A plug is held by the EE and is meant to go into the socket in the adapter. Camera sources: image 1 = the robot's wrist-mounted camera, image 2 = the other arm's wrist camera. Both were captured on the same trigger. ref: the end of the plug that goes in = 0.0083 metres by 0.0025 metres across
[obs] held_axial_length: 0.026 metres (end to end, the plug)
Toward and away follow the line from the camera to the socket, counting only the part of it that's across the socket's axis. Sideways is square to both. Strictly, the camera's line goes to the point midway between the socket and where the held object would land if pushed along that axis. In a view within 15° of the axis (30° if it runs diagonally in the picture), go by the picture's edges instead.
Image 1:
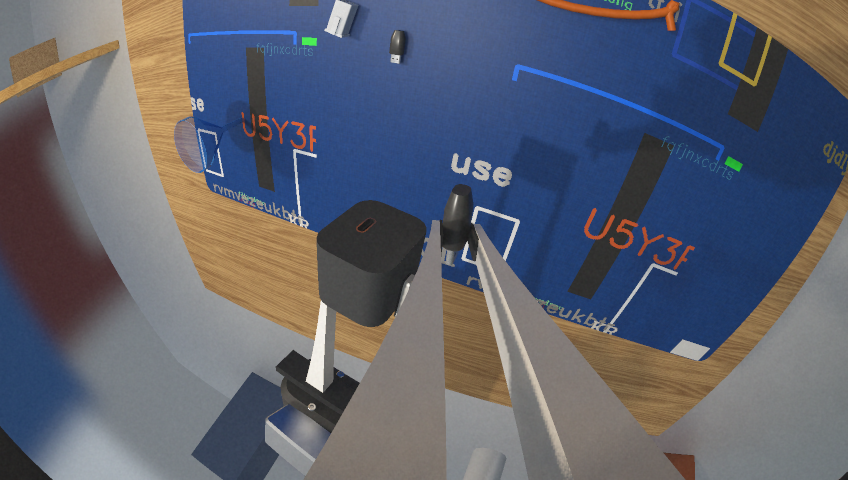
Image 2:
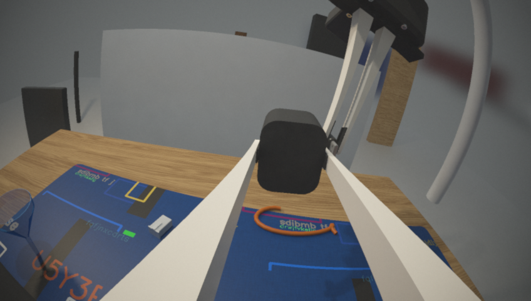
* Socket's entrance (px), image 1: (366, 224)
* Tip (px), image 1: (452, 258)
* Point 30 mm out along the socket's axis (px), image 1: (374, 147)
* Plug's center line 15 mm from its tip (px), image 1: (457, 220)
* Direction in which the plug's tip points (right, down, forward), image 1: [-0.06, 0.80, 0.59]
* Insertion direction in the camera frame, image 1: [-0.17, 0.77, 0.62]
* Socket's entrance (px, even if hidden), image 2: (281, 142)
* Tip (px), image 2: (335, 151)
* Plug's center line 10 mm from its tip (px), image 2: (330, 145)
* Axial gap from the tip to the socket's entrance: 0.5 mm
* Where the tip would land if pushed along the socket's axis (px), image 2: (335, 151)
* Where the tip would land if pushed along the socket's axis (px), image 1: (451, 259)
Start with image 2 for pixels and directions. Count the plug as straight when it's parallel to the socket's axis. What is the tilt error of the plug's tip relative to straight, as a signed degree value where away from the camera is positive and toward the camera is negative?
+3°
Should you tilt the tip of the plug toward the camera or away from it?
toward
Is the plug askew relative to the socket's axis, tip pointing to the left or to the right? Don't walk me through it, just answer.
Right
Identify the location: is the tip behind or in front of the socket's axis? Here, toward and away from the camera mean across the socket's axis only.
Behind
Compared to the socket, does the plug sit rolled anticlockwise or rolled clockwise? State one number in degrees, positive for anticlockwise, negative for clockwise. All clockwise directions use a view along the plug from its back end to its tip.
5
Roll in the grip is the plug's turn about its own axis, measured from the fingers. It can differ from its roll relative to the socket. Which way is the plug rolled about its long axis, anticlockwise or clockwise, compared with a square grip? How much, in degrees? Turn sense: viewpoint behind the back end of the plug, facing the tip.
18 degrees clockwise
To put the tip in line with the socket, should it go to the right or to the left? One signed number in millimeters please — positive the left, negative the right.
28.4
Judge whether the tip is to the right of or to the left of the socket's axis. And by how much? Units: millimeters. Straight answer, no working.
28.4 mm right
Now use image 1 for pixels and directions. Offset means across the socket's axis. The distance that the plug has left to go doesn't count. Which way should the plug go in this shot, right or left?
It should go left.
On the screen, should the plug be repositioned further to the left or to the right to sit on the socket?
It should be repositioned further to the left.
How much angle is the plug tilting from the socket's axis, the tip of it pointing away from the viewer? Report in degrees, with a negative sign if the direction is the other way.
-2
